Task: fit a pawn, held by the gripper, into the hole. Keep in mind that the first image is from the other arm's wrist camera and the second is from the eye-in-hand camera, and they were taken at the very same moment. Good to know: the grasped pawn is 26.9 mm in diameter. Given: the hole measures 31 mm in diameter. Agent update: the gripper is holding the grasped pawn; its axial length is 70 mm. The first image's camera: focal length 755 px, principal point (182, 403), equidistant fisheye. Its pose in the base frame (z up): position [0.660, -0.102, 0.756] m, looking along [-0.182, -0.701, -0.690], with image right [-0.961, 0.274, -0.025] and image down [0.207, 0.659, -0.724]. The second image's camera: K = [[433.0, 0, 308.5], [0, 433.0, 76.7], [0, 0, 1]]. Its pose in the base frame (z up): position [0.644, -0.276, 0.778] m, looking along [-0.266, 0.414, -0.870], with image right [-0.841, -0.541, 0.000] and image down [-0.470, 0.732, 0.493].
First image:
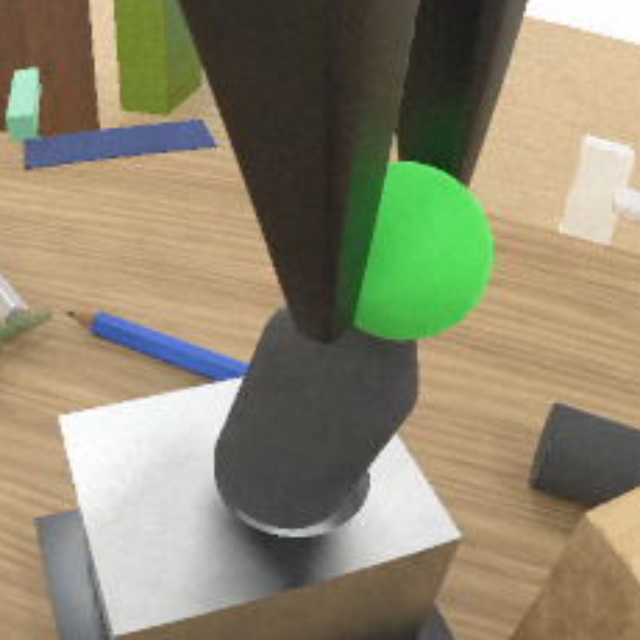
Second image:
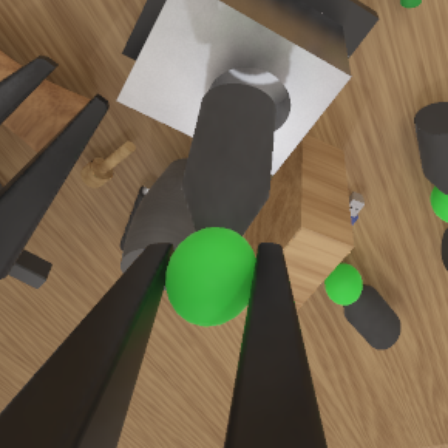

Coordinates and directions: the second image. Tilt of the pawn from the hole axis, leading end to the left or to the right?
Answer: left
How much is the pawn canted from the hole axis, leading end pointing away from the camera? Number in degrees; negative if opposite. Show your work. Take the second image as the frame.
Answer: Leading end at (239, 107)
50 mm back along its center line: (217, 244)
If it were straight, that would be at (212, 214)
The difference has a component of 35.5 px further from the camera
At about 2.55 px/mm, that's 35.5 / 2.55 = 13.9 mm
Its back end leans asin(13.9 / 50) = 16° that way, so its leading end points nearer to the camera
So: -16
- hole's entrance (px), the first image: (292, 473)
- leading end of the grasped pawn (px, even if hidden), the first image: (281, 467)
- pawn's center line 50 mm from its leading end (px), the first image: (381, 291)
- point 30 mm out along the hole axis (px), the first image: (306, 357)
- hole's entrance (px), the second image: (249, 104)
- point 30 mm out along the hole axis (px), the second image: (237, 157)
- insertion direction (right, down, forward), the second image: [0.00, -0.49, 0.87]
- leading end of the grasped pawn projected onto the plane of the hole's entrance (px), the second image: (240, 101)
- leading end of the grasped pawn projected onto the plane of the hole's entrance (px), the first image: (279, 480)
